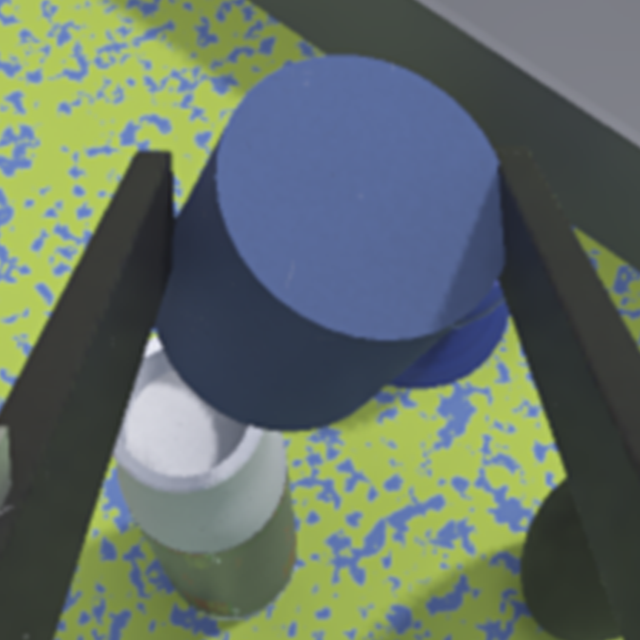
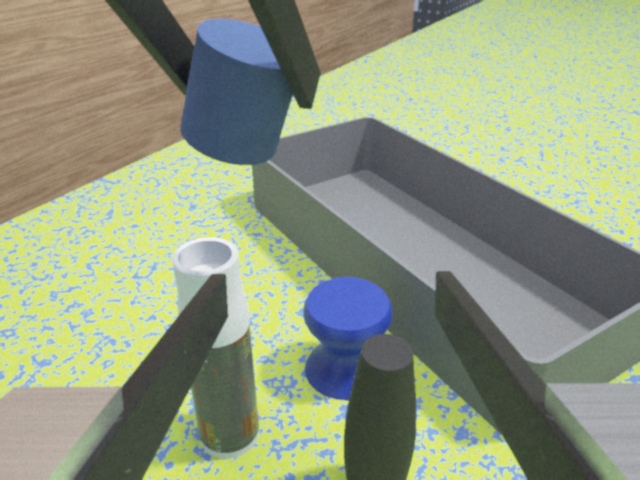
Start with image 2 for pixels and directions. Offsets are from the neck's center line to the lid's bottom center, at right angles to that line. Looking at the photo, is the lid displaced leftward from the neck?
No
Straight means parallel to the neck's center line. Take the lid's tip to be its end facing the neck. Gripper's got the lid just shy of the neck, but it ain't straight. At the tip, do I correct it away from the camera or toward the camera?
Toward
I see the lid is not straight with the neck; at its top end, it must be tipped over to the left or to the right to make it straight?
It must be tipped to the left.
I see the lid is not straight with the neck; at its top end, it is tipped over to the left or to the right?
It is tipped to the right.
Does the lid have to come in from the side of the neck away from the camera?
No
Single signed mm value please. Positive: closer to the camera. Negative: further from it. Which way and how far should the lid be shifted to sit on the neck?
-10
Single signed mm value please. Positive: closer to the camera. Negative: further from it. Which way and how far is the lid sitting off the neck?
10
